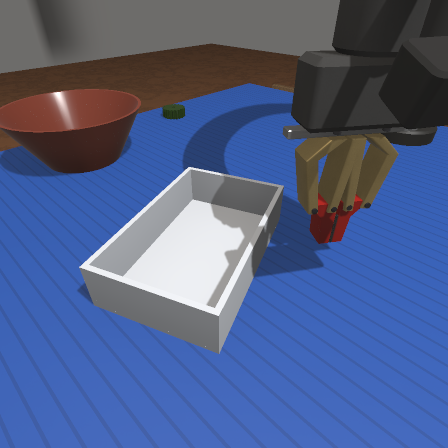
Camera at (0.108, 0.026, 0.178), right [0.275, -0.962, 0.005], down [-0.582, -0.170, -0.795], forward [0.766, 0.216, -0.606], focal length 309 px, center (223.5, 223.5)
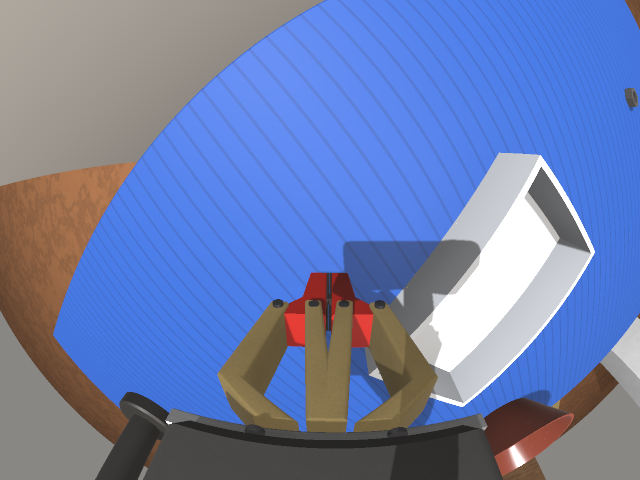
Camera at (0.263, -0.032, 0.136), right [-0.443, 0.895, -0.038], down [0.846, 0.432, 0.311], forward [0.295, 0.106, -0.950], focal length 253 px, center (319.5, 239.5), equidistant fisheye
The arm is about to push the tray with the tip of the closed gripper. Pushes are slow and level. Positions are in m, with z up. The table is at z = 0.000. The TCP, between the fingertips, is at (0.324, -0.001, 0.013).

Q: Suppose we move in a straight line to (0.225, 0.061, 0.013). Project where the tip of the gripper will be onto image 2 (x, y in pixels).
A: (504, 186)

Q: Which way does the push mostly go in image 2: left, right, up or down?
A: right

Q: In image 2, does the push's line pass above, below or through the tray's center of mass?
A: Above it

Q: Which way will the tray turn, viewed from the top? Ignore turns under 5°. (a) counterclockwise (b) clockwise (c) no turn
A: b
